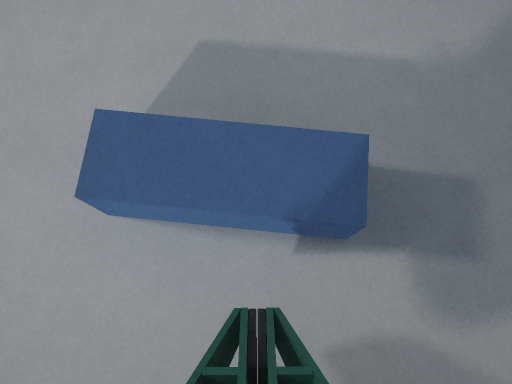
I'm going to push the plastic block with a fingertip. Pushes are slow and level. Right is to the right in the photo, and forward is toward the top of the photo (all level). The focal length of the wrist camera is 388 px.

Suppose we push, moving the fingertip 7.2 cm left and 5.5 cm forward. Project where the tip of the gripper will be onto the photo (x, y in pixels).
(18, 133)

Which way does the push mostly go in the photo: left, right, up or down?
left

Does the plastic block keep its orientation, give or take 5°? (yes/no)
no

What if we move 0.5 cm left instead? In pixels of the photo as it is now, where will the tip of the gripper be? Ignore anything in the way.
(237, 322)

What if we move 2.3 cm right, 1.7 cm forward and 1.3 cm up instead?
(349, 254)
